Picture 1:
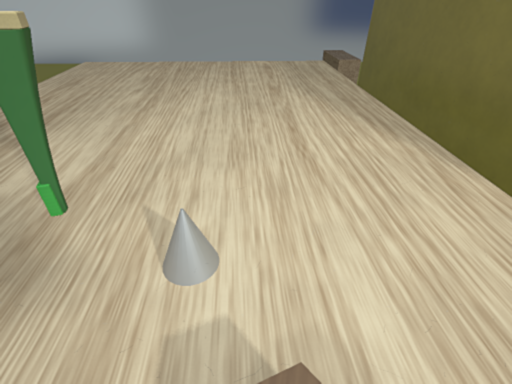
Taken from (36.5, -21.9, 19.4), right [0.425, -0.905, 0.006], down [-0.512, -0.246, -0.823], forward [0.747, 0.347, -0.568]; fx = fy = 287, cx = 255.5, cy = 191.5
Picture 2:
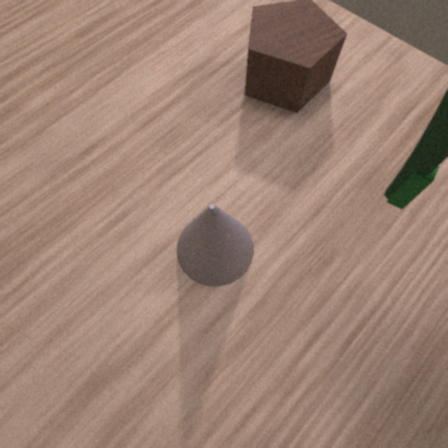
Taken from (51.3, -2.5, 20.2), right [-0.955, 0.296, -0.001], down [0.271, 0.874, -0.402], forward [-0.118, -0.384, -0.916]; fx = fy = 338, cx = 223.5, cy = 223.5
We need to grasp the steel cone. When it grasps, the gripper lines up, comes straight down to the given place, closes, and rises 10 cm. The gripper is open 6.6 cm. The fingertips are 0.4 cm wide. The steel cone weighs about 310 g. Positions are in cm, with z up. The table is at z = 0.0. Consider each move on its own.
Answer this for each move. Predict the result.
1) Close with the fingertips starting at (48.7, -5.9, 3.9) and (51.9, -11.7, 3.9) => It slips out as the fingers close.
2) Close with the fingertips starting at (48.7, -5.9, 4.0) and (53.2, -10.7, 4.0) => The fingers miss it, and close on air.
